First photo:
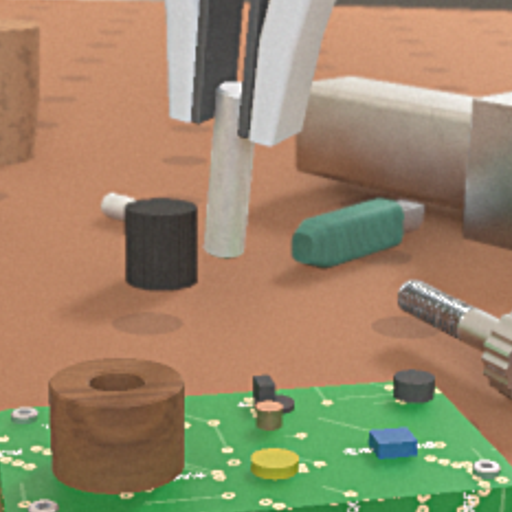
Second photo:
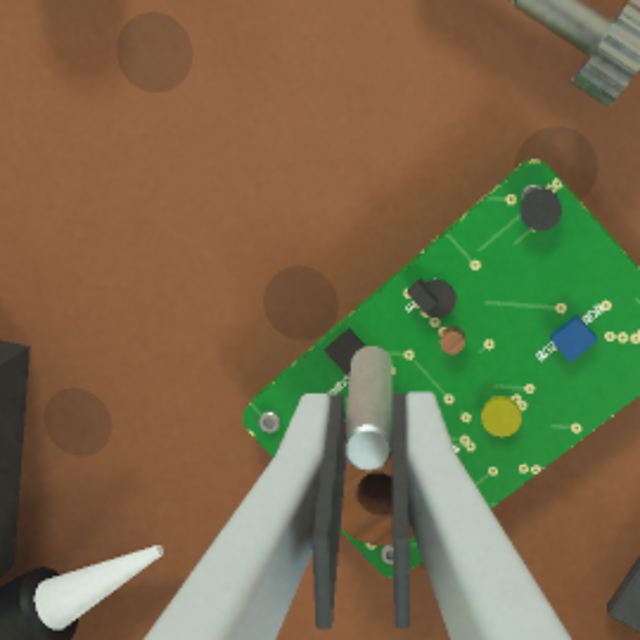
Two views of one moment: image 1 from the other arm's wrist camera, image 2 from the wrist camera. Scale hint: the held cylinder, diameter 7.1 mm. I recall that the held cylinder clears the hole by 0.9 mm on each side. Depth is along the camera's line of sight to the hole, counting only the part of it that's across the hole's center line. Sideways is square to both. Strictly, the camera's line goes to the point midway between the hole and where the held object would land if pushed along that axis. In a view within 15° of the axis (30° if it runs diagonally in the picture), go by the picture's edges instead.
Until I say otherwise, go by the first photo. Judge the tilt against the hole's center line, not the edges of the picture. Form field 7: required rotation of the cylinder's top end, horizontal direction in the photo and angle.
Left, 4°
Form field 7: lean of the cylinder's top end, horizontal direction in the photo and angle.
Right, 4°
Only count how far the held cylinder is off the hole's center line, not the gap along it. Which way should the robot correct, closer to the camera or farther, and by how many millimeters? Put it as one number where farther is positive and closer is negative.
-25 mm
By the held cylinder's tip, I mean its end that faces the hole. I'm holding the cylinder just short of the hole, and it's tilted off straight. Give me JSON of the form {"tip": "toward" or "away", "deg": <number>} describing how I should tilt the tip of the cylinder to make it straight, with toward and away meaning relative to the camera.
{"tip": "toward", "deg": 9}
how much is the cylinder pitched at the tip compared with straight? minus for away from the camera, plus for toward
-9°
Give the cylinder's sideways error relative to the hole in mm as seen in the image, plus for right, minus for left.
+18 mm
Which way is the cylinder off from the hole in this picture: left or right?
right
